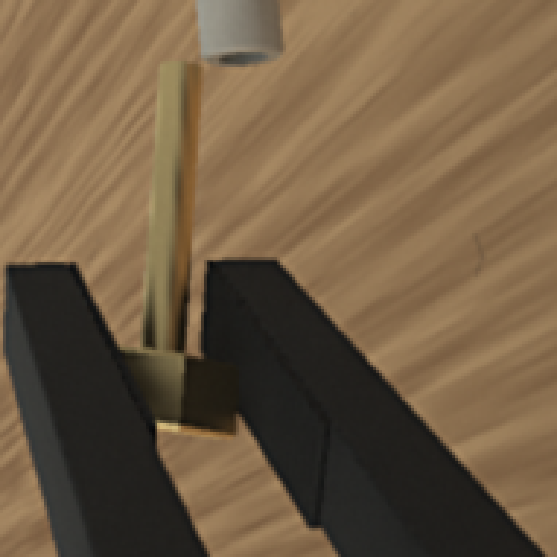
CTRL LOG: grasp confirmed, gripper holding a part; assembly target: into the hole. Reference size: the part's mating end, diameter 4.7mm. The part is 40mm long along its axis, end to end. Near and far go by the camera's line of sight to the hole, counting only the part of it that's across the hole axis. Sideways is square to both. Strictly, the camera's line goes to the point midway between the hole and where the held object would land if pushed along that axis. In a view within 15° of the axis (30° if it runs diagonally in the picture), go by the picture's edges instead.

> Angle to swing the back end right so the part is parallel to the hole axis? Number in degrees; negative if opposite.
8
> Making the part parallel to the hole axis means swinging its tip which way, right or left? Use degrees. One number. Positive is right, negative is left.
-8
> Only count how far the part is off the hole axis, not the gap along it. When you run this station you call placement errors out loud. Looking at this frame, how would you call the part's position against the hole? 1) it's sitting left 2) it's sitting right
1
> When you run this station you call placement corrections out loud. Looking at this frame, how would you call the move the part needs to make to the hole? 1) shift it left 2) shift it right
2
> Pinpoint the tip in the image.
(181, 67)
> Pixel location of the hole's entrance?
(243, 58)
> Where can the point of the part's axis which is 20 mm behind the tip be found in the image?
(169, 242)
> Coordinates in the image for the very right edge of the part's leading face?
(203, 68)
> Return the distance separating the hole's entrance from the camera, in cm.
15.7 cm
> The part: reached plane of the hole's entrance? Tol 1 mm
Yes
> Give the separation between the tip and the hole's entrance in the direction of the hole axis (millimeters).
0.5
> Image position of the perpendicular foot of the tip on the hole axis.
(243, 62)
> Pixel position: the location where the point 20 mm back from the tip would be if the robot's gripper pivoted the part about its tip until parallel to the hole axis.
(196, 244)
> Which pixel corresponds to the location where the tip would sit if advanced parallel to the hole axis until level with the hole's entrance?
(181, 63)
